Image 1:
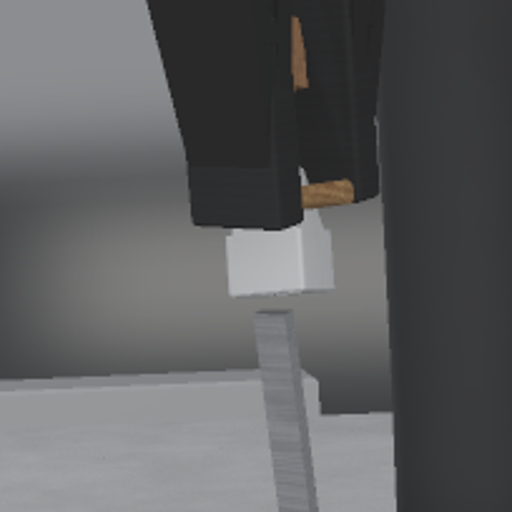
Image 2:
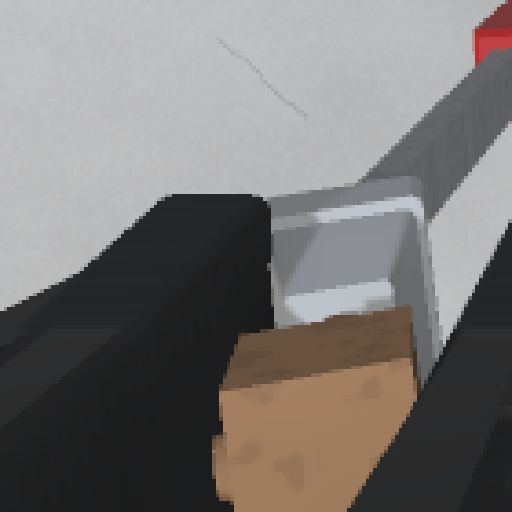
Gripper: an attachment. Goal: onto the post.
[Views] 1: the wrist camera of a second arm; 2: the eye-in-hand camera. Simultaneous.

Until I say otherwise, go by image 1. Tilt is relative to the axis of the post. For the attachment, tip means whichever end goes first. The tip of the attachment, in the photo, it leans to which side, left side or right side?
left
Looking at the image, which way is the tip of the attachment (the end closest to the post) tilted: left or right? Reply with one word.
left
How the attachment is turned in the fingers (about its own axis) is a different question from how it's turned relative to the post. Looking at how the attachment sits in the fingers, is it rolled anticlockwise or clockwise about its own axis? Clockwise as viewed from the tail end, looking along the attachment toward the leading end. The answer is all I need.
Anticlockwise
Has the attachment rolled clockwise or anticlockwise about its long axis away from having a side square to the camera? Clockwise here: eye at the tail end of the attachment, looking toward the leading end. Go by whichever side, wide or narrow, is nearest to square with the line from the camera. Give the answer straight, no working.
Clockwise
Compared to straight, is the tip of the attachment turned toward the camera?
Yes
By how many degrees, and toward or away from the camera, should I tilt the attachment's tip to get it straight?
15 degrees, away from the camera.
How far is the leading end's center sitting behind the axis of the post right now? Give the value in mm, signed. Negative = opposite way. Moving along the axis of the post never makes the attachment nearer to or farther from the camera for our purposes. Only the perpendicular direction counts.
-0.5
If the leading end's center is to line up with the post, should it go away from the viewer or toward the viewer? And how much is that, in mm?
Away, 0.5 mm
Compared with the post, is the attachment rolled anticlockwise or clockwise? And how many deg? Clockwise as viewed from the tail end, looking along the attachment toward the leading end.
Anticlockwise, 3°
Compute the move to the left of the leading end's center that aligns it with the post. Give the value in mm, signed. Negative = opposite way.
1.6
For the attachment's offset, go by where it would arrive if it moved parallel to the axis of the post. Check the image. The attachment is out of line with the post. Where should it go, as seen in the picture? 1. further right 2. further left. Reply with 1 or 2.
2
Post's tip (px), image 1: (273, 312)
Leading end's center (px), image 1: (281, 294)
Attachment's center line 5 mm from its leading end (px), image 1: (279, 259)
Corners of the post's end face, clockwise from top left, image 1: (252, 314), (261, 309), (293, 310), (284, 314)
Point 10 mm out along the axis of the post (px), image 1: (264, 244)
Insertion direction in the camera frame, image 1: [0.15, 0.98, 0.16]
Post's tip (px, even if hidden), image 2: (356, 246)
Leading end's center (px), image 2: (354, 284)
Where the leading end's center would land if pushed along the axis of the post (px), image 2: (365, 271)
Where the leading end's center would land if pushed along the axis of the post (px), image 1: (284, 311)
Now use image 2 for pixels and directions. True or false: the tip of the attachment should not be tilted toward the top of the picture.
False
